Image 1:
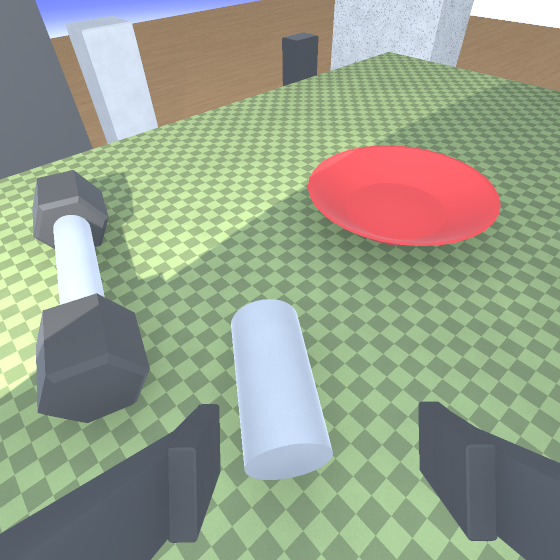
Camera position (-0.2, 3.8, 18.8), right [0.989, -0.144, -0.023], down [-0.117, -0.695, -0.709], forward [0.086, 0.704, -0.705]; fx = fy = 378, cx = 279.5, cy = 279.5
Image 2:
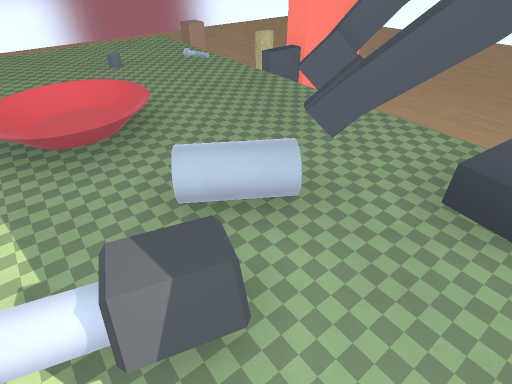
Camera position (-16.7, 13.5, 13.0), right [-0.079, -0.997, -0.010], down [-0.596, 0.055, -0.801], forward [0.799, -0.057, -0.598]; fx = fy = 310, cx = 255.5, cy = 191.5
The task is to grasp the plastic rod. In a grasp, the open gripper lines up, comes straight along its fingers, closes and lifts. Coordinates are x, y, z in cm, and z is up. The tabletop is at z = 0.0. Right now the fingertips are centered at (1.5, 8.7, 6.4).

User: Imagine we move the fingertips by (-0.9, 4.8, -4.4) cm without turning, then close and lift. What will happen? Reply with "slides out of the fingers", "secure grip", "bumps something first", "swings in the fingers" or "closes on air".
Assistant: secure grip

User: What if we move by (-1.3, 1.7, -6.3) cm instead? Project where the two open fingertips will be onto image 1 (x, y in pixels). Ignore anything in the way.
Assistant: (209, 463) and (346, 461)

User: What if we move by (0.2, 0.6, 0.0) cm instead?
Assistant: (224, 419) and (415, 417)

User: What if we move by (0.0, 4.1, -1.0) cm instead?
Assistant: (220, 352) and (373, 350)

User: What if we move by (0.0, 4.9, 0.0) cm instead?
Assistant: (216, 323) and (371, 321)
